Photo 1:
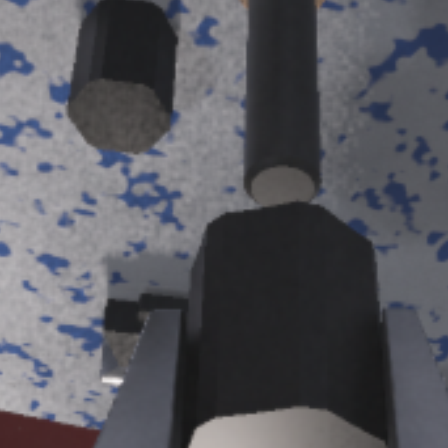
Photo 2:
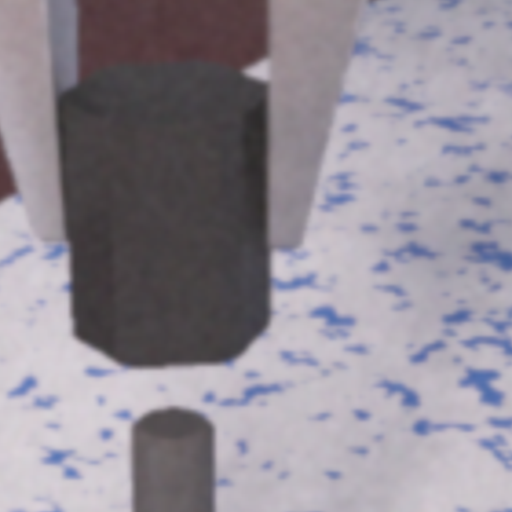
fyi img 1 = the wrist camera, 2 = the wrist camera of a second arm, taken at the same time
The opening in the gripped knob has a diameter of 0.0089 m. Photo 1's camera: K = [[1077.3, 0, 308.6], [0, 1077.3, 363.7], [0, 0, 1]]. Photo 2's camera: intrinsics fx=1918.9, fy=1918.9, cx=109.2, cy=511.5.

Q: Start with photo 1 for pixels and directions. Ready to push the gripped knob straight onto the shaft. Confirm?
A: Yes. It's lined up and straight, so slide it straight on.
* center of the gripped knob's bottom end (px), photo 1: [282, 261]
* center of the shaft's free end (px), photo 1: [282, 189]
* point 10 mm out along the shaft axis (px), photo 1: [282, 260]
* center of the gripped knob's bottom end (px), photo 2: [170, 329]
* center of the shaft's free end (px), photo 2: [172, 422]
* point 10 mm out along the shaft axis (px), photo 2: [170, 331]
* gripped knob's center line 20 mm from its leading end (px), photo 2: [167, 130]
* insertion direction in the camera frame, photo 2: [0.03, 0.86, 0.50]
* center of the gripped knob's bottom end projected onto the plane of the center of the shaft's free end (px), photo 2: [172, 422]
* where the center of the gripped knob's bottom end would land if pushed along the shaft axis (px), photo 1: [282, 189]
